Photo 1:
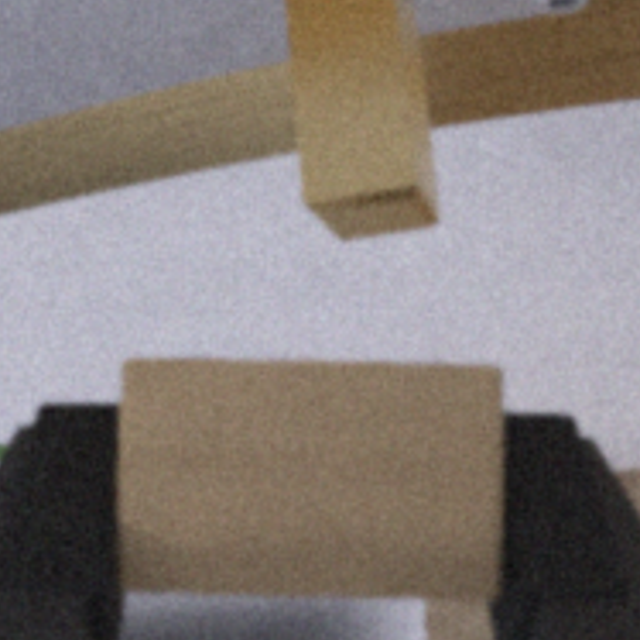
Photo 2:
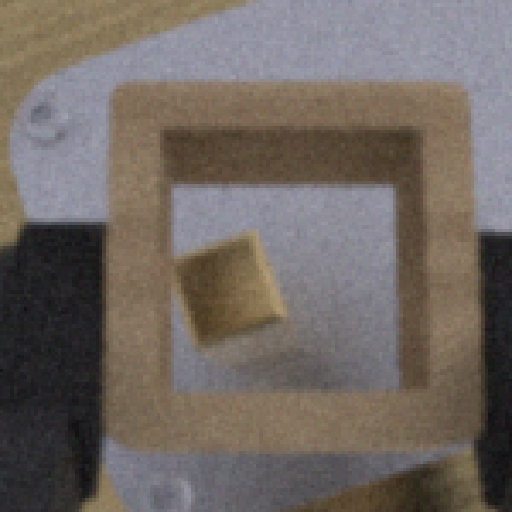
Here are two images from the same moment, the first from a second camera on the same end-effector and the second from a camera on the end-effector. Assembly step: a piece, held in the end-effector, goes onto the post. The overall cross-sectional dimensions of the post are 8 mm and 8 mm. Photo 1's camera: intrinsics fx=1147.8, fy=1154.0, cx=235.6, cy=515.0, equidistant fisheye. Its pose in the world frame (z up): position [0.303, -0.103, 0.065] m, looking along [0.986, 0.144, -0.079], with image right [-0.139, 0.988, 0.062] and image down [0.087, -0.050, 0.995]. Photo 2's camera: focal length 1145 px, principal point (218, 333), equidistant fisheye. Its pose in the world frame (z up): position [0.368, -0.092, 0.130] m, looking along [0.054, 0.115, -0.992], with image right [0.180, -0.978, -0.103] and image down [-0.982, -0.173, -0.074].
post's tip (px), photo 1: (374, 221)
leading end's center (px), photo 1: (310, 384)
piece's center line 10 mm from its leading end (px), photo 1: (307, 537)
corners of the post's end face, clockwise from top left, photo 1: (315, 214), (411, 199), (431, 228), (341, 241)
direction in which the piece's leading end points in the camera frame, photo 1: [0.02, -1.00, 0.01]
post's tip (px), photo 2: (223, 288)
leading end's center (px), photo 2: (284, 294)
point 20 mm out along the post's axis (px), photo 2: (192, 253)
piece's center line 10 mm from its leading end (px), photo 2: (291, 266)
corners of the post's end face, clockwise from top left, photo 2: (172, 263), (249, 236), (276, 314), (197, 341)
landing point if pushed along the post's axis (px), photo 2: (291, 310)
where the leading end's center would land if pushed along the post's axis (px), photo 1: (297, 217)
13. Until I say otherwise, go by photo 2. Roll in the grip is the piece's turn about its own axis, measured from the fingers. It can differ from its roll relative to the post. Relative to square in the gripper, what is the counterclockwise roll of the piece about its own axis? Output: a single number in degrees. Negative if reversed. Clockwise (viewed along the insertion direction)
1
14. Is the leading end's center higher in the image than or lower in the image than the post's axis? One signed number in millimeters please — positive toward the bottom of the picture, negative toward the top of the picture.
2
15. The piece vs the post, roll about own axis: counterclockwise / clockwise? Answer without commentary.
clockwise
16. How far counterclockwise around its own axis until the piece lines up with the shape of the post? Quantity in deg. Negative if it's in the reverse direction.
18
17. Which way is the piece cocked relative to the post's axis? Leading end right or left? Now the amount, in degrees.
5° left
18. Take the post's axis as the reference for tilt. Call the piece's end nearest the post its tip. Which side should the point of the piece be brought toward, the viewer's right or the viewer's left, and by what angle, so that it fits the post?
The viewer's right, 5°
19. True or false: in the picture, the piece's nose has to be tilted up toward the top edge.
True
